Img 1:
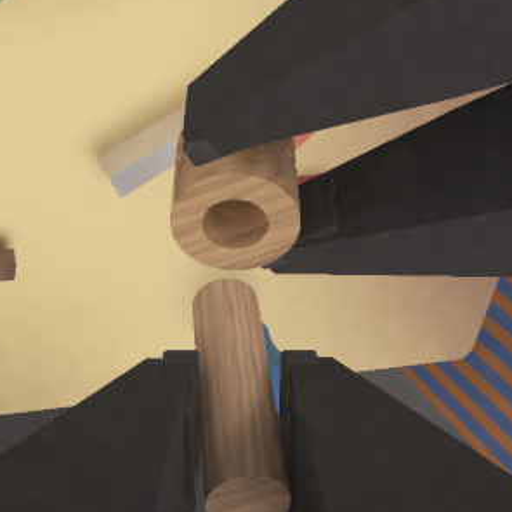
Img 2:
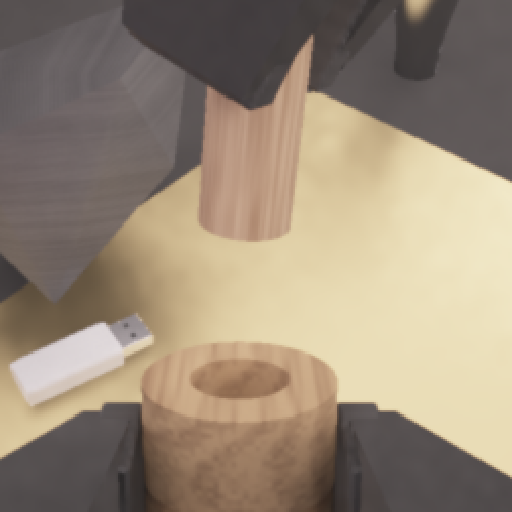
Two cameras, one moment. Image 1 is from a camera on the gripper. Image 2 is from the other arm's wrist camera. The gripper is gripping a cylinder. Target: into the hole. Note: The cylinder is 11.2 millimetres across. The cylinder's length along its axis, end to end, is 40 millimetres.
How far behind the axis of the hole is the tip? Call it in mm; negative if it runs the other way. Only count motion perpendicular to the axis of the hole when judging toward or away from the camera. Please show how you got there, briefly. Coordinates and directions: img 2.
Img 2: tip at (244, 222), hole at (239, 377)
Img 1: tip at (225, 304), hole at (235, 224)
Let g be the gap along the axis, d the offset away from img 2's camera, and s the offset to the right in img 2
s ≈ 0.5 mm
In img 2 it looks 18.6 mm out along the axis: 0.92 g + 0.4 d = 18.6
In img 1 it looks -1.6 mm across the axis (right is positive): -0.9 d - 0.44 s = -1.6
Solving: g = 19.6 mm, d = 1.5 mm
Final answer: +1.5
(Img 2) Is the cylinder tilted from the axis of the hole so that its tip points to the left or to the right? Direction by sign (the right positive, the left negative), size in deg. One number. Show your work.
Tip at (244, 222)
10 mm back along its center line: (251, 143)
If it were straight, that would be at (244, 140)
The difference has a component of 7.5 px to the right
At about 8.54 px/mm, that's 7.5 / 8.54 = 0.9 mm
Its tail end leans asin(0.9 / 10) = 5° that way, so its tip points to the left
Final answer: -5
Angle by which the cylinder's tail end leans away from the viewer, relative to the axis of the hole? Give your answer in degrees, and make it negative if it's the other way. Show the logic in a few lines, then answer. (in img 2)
If it were straight, the cylinder would be seen about 75° from end-on
It's seen about 68° from end-on
Its tail end leans 75 - 68 = 7° toward the viewer, so its tip points away from the viewer
Final answer: -7
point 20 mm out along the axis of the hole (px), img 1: (234, 305)
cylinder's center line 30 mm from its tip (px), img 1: (241, 444)
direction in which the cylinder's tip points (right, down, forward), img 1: [-0.10, -0.56, 0.83]
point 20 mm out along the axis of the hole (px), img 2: (239, 223)
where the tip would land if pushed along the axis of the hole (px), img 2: (244, 373)
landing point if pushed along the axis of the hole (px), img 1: (226, 225)
